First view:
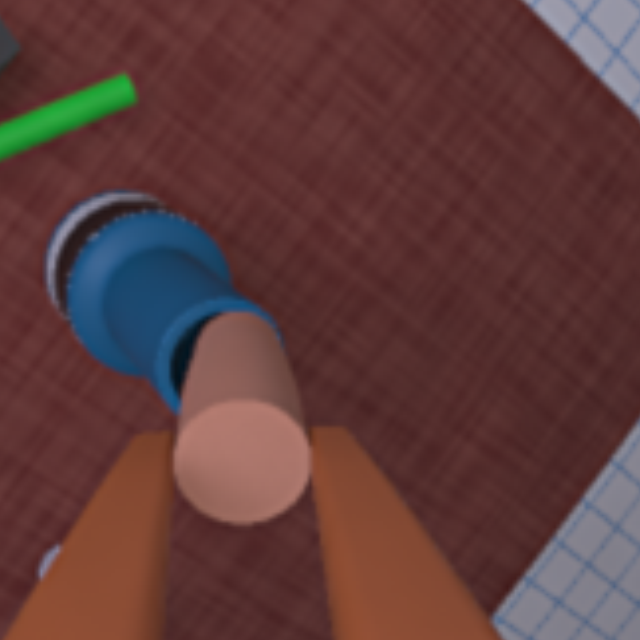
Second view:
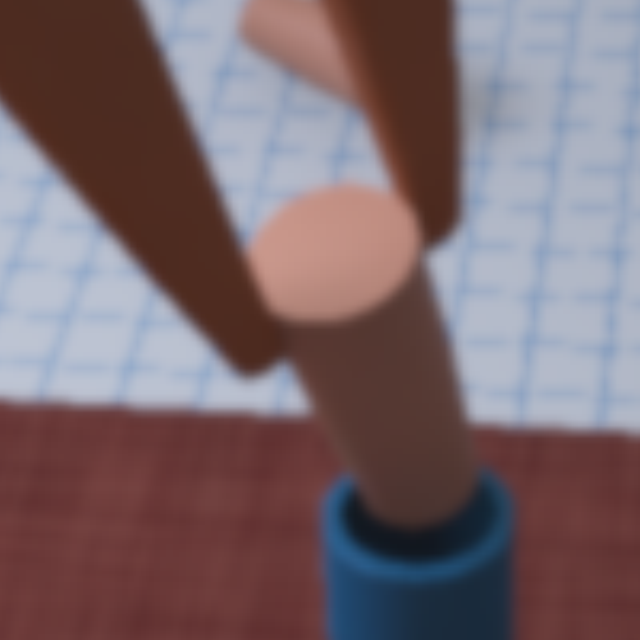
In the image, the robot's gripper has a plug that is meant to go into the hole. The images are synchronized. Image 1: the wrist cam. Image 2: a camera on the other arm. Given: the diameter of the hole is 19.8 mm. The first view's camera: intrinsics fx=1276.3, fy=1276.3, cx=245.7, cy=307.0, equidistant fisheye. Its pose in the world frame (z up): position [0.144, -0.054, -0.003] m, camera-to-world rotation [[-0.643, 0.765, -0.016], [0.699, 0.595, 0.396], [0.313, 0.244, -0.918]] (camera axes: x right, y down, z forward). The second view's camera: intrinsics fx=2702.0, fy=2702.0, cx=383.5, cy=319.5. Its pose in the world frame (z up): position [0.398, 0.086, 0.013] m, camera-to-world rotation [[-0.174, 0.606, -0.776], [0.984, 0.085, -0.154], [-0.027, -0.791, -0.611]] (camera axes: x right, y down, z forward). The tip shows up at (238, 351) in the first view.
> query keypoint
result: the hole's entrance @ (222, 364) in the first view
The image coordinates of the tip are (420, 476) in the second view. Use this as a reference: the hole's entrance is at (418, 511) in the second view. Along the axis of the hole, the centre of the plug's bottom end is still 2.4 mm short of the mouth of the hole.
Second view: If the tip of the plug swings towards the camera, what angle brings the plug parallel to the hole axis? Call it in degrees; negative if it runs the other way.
13
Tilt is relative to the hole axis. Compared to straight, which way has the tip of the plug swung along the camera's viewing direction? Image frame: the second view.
Away from the camera
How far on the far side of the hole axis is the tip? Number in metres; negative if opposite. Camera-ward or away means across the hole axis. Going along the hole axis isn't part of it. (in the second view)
0.004
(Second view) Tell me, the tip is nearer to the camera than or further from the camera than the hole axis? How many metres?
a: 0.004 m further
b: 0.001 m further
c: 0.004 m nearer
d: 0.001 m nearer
a
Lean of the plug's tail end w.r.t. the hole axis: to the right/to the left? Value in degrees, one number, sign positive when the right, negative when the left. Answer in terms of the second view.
-12
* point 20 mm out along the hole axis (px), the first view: (258, 399)
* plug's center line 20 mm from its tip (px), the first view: (240, 395)
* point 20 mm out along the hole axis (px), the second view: (415, 387)
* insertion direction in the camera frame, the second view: [0.03, 0.79, 0.61]
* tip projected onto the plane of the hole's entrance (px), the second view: (420, 491)
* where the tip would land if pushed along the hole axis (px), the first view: (234, 347)
